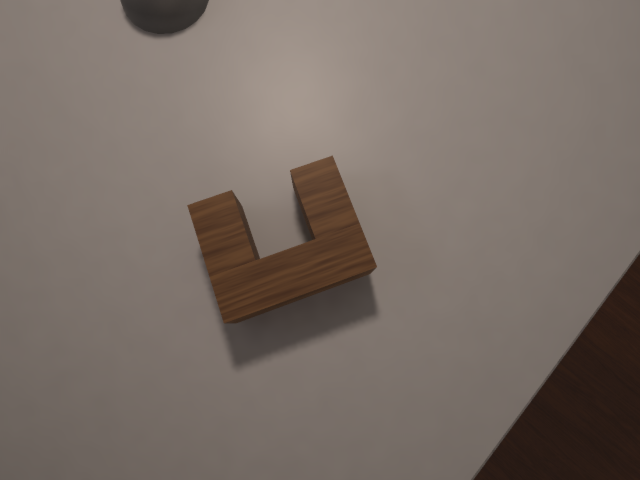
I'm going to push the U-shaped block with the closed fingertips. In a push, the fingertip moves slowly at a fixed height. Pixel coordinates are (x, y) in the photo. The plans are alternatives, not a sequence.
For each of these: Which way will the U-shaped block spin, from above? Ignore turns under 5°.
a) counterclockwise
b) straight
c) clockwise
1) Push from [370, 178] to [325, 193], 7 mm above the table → a
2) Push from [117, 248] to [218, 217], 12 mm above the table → c
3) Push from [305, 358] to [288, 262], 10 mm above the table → b
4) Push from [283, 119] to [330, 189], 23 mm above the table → c
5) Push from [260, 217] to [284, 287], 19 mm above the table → a
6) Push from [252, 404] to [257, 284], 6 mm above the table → c
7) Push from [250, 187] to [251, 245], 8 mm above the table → a
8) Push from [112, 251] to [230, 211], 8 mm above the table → c
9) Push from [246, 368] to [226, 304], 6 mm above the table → c
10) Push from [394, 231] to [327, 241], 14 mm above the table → b
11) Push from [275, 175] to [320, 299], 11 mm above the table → c
